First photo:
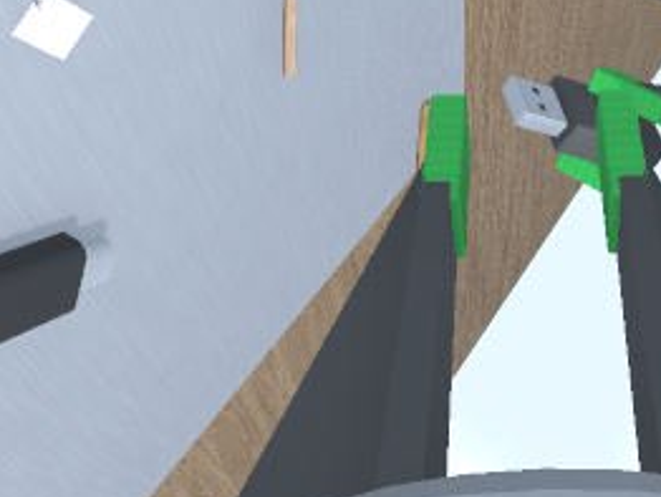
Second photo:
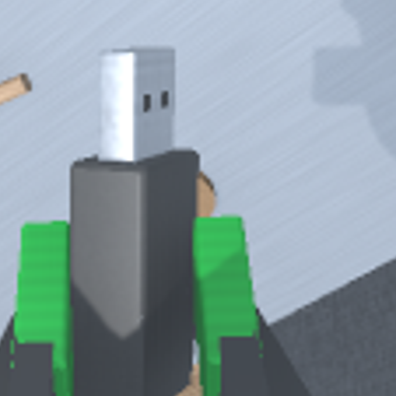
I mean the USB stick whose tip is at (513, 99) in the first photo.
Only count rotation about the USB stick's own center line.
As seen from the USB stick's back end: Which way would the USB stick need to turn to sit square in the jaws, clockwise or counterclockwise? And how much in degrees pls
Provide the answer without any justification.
24° clockwise
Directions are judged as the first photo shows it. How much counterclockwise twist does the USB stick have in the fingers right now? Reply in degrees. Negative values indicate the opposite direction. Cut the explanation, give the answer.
-24
